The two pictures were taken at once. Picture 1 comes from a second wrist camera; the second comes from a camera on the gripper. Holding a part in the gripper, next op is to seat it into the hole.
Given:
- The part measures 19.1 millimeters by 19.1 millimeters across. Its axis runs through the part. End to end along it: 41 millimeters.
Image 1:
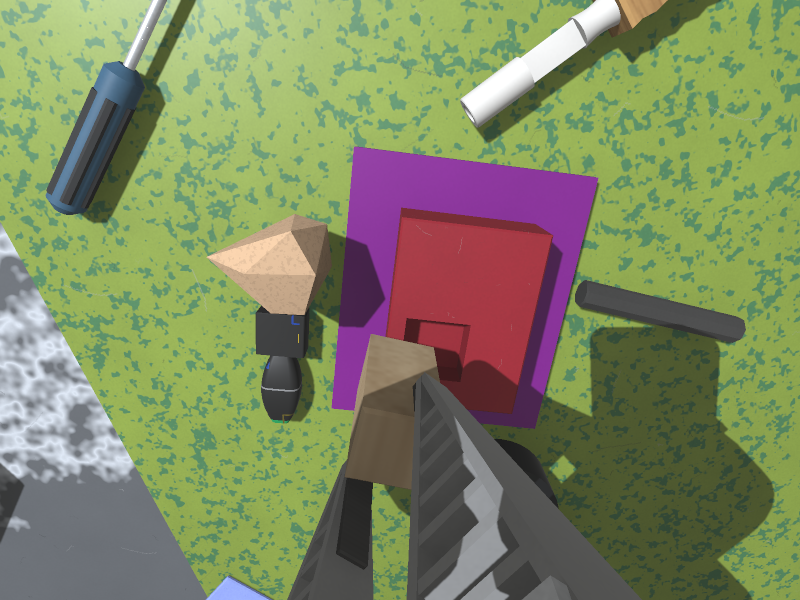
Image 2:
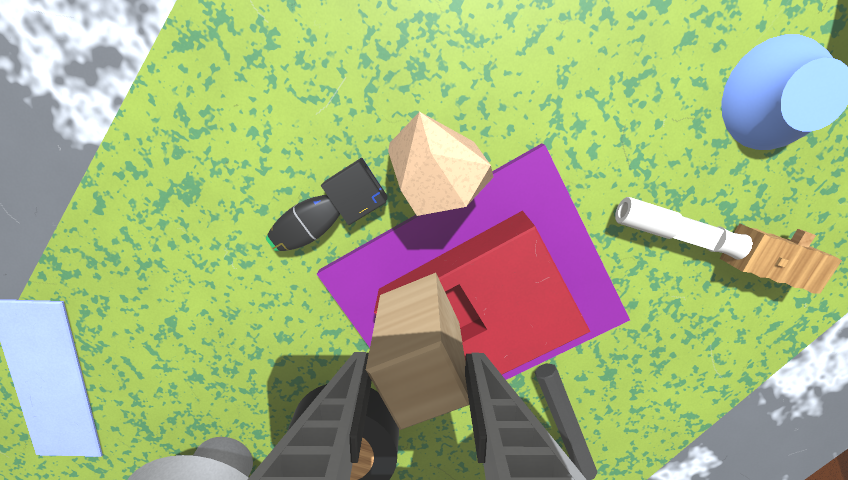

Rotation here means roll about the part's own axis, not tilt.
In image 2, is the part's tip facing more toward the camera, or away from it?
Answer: away
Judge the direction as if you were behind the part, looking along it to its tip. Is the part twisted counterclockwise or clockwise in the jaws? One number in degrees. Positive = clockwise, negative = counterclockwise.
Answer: -24
